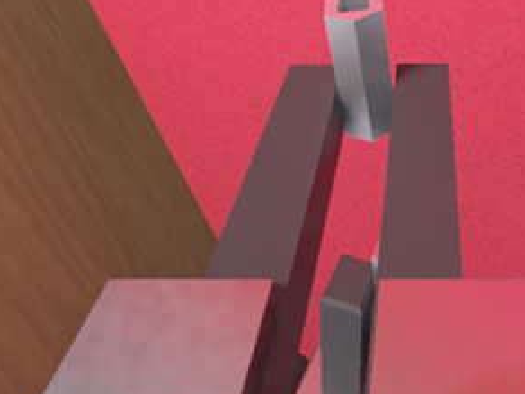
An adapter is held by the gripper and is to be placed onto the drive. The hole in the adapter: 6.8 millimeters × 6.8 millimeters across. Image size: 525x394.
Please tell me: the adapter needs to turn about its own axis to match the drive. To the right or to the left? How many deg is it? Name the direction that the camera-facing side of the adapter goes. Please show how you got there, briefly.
Across its leading end, its midline runs from [346, 125] to [396, 118]
Matched to the drive, that would run from [348, 118] to [395, 125]
So it's rolled about 23° to the right
Final answer: 23° left
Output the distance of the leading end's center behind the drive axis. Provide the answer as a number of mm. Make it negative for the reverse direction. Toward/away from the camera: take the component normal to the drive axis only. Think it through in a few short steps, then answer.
Leading end at [371, 122], drive at [385, 250]
Gap along the axis ≈ 45.9 mm
Pushed straight on, it lands at [384, 254]
Its miss has a component of 4.1 px toward the viewer
Scale that way ≈ 3.15 px/mm
Offset = 4.1 / 3.15 = 1.3 mm
Final answer: -1.3
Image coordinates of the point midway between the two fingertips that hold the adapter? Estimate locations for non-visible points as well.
[371, 88]
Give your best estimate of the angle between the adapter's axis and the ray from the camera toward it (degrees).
48
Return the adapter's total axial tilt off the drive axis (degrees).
3
